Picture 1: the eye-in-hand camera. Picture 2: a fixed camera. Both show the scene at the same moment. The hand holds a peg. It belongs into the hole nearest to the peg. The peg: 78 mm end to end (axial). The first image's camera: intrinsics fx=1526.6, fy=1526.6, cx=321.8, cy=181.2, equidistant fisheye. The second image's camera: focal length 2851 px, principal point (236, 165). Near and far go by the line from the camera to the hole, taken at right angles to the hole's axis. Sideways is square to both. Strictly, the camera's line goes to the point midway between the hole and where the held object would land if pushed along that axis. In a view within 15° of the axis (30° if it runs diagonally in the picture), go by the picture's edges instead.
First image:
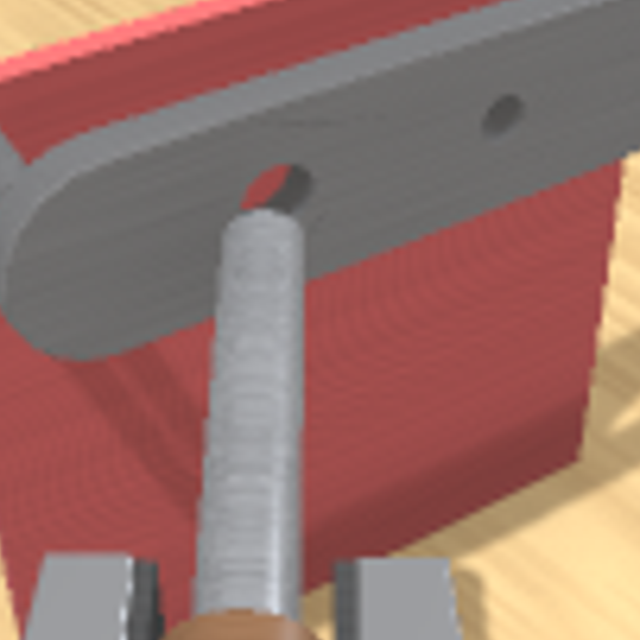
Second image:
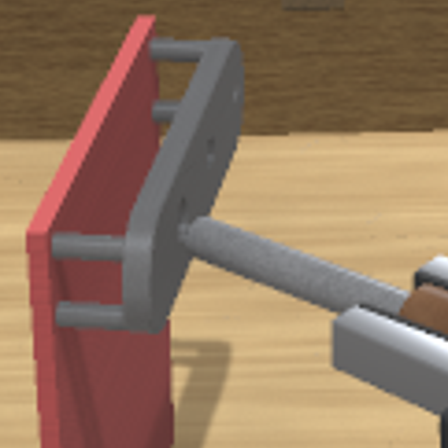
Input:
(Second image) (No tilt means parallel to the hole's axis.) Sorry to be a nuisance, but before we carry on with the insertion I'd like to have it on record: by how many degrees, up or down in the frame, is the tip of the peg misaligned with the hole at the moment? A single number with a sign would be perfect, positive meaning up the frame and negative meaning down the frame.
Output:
+14°
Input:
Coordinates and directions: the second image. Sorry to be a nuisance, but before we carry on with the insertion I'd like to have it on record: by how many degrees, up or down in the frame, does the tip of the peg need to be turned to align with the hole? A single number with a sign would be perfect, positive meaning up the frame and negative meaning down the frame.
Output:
-14°
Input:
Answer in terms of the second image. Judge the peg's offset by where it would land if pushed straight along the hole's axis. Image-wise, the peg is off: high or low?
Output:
Low
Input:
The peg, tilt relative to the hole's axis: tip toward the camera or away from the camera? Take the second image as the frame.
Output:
away
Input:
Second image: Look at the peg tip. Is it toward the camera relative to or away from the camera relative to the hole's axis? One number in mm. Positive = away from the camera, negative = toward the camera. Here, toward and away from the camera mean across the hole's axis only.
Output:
-2.4
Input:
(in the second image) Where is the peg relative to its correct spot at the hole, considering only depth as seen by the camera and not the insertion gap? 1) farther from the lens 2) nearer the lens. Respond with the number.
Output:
2
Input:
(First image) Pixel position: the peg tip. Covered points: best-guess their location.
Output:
(264, 236)
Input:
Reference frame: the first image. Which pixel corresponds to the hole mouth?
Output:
(277, 199)
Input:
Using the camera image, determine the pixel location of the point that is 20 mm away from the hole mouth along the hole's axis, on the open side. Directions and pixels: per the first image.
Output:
(376, 298)
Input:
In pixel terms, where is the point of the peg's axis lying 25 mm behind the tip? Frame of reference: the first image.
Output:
(256, 393)
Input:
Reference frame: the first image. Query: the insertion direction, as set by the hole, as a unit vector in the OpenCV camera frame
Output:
[-0.52, -0.50, 0.69]
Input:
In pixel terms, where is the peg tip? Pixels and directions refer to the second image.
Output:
(195, 235)
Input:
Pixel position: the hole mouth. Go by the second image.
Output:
(182, 219)
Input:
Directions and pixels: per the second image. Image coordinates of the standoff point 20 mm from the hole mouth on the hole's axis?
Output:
(280, 224)
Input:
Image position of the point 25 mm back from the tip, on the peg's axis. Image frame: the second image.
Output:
(289, 271)
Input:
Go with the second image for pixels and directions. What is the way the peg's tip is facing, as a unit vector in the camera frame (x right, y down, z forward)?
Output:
[-0.75, -0.27, 0.61]
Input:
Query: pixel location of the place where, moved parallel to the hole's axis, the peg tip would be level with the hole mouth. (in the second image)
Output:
(179, 234)
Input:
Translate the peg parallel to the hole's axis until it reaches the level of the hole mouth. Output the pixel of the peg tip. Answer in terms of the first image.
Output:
(249, 221)
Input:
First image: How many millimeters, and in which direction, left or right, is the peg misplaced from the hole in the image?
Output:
3.9 mm, left
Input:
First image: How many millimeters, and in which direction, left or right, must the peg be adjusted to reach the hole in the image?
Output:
3.9 mm, right
